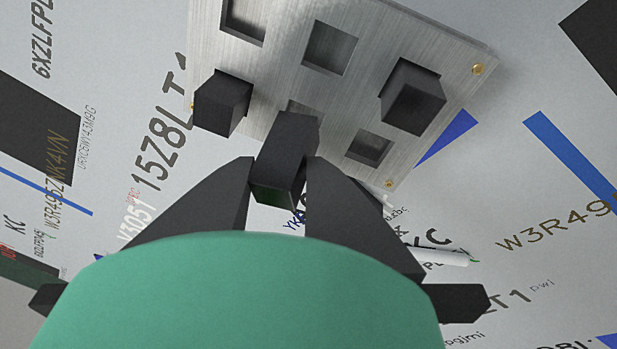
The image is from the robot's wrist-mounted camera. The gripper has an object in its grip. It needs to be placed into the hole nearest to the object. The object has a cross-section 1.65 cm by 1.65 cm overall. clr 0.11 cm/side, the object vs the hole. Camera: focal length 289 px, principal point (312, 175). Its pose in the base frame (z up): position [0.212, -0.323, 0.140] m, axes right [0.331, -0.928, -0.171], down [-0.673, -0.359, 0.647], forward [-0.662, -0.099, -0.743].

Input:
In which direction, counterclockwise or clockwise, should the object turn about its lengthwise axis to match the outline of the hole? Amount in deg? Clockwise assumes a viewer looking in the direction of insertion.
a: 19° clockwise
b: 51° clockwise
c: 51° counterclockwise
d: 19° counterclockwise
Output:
a
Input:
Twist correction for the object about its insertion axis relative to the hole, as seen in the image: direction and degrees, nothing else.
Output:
clockwise 19°
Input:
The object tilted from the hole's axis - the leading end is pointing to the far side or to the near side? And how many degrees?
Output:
near side, 18°
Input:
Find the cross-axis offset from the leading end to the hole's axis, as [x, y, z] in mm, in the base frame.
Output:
[-7.5, 0.2, 0.0]
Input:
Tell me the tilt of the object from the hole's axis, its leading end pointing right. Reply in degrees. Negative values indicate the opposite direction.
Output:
+1
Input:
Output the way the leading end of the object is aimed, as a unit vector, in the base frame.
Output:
[0.32, -0.02, -0.95]
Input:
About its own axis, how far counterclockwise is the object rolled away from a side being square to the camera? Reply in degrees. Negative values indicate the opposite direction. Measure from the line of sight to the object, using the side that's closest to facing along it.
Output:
+20
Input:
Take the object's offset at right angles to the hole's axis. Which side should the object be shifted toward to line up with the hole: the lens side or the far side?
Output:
the far side
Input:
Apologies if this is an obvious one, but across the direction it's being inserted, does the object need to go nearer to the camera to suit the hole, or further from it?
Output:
further
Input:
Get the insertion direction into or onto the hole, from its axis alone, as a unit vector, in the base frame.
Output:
[0.00, 0.00, -1.00]
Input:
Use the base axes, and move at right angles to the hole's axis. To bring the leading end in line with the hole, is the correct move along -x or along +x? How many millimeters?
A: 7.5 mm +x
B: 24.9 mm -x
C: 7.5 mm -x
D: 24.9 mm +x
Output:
C
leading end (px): (300, 126)
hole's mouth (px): (301, 122)
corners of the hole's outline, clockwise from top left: (289, 98), (326, 114), (313, 143), (278, 130)
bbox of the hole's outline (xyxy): [278, 98, 326, 143]
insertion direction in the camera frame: [0.17, -0.65, 0.74]
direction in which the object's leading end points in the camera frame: [0.28, -0.82, 0.50]
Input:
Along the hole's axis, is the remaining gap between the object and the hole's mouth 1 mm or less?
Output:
no
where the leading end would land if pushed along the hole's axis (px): (307, 109)
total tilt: 18°
